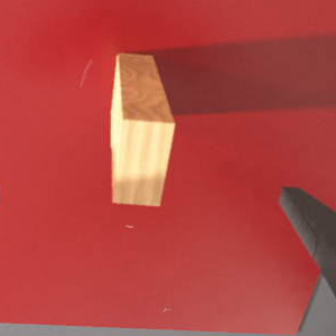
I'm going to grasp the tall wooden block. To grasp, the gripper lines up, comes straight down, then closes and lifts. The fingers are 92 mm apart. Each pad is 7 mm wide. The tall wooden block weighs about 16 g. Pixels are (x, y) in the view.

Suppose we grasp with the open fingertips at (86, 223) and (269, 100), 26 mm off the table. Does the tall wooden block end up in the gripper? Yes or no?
No
